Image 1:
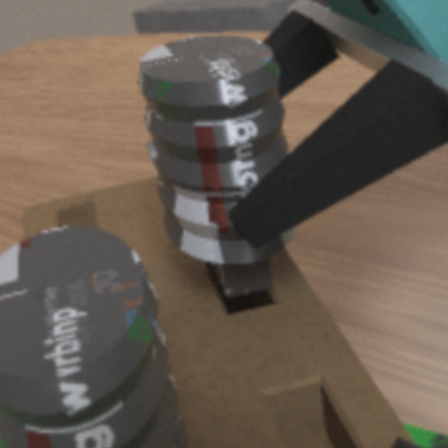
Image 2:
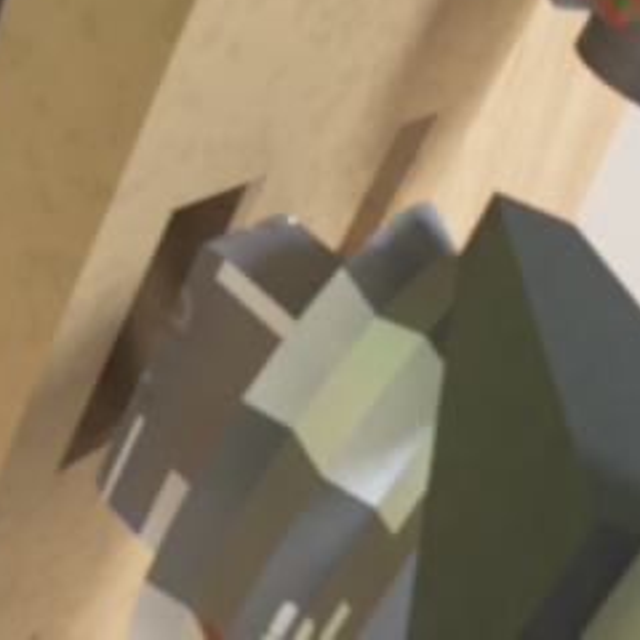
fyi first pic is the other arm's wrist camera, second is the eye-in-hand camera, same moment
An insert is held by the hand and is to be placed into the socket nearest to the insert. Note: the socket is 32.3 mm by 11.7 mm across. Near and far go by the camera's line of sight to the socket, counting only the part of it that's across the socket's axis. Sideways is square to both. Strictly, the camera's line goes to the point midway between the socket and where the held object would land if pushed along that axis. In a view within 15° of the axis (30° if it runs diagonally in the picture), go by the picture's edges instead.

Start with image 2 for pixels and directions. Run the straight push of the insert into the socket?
Yes. It's lined up and straight, so guide it straight in.

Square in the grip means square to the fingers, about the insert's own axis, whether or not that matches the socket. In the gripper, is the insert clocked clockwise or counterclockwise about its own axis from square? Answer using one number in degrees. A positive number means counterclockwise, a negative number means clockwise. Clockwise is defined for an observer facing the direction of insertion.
0
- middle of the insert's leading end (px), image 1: (236, 266)
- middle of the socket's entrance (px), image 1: (238, 279)
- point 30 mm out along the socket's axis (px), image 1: (220, 168)
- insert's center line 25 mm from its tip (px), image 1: (221, 173)
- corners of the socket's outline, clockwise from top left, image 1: (204, 259), (246, 250), (275, 301), (228, 313)
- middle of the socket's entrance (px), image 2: (162, 323)
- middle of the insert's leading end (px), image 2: (185, 346)
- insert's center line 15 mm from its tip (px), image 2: (291, 447)
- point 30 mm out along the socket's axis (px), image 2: (381, 532)
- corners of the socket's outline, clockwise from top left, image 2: (176, 215), (258, 184), (150, 413), (66, 463)
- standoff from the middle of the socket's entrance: 4 mm
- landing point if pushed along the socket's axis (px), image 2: (162, 323)
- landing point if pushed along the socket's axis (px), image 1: (238, 279)
